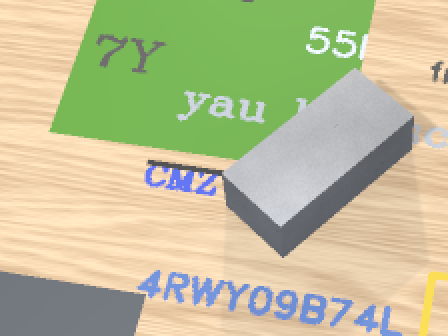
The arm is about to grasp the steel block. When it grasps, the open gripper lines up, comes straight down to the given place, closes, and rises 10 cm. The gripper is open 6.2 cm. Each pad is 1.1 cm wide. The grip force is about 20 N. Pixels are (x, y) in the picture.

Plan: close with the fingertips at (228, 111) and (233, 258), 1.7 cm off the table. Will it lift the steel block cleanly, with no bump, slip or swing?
No.
